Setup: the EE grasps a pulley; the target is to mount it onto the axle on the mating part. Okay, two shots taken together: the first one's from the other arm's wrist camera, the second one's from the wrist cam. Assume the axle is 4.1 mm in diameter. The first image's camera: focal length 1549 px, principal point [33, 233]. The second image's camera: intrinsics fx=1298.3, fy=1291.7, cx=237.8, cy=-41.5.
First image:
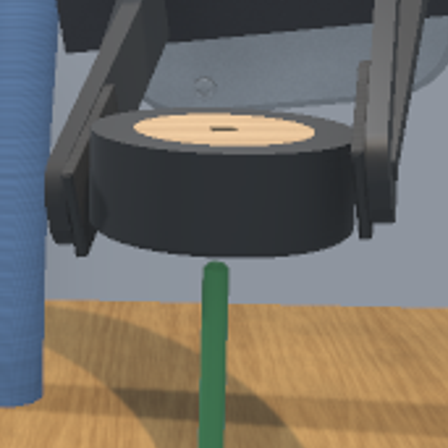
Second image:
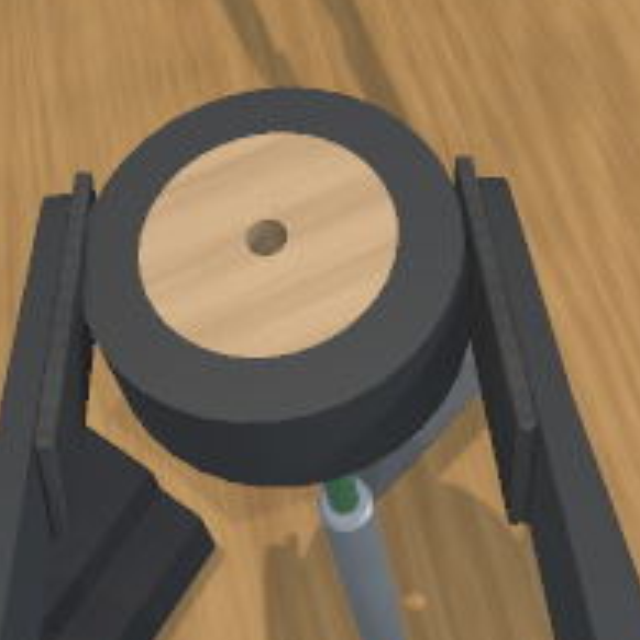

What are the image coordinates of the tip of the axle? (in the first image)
[216, 262]

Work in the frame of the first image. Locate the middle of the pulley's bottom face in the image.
[219, 226]

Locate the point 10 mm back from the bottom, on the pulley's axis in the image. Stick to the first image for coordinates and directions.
[222, 161]

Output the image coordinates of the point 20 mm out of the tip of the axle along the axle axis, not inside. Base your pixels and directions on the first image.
[219, 133]

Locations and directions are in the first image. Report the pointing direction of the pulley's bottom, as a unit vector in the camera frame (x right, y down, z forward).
[-0.01, 0.97, 0.24]

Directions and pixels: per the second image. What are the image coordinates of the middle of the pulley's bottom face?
[289, 312]

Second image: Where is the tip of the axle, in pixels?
[308, 377]

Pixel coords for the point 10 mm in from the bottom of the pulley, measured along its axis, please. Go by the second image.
[274, 263]

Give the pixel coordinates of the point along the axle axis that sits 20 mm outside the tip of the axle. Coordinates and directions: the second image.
[283, 291]

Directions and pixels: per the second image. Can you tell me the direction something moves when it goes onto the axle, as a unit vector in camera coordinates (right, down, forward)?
[0.16, 0.66, 0.73]

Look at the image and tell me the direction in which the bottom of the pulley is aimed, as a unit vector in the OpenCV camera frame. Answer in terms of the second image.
[0.18, 0.71, 0.68]

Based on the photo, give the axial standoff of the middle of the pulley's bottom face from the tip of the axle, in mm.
6 mm

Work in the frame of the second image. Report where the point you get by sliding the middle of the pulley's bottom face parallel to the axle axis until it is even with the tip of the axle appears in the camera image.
[296, 339]

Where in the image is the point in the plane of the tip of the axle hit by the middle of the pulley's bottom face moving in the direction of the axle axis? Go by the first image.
[218, 268]

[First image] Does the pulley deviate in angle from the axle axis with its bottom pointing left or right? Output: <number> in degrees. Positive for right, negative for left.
-1

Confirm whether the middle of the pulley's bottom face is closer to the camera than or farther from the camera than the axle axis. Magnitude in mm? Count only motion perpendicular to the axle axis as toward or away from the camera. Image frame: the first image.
Closer, 5 mm

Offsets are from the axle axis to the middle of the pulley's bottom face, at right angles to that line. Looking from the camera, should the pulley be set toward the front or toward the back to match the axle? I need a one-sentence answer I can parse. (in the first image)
It should be set toward the back.

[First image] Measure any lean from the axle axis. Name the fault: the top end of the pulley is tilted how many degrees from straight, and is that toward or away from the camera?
4 degrees toward the camera
